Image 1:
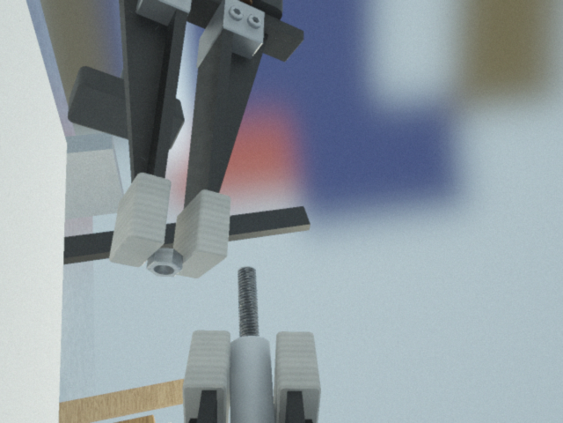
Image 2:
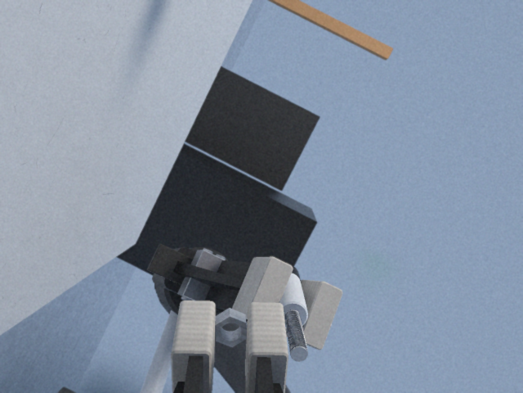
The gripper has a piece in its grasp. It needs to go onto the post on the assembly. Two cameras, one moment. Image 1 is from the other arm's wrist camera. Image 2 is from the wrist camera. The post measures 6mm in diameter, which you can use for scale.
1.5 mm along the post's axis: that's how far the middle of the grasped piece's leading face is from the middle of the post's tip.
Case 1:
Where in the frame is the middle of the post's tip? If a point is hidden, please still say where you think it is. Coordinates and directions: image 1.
[246, 270]
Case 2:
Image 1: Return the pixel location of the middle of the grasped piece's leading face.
[164, 270]
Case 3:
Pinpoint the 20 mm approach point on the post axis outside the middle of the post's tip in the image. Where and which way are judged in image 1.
[244, 217]
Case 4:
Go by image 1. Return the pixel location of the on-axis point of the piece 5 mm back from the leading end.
[165, 256]
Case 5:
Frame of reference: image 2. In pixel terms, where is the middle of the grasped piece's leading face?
[230, 322]
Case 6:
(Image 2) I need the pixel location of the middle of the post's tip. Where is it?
[299, 354]
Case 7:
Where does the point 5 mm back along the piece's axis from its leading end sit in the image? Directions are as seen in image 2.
[231, 331]
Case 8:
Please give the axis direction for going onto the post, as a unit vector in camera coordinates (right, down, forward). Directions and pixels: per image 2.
[-0.03, -0.29, 0.96]
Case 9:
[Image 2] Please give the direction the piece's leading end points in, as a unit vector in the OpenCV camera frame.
[-0.08, -0.33, 0.94]
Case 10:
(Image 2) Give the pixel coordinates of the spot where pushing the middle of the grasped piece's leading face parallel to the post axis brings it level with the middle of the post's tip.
[230, 320]
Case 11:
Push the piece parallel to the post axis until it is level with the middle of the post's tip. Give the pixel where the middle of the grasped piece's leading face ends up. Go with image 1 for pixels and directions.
[163, 274]
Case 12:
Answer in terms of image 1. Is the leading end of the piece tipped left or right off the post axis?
Left
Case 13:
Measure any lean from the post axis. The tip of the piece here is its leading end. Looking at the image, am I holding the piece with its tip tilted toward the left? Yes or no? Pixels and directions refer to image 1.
Yes
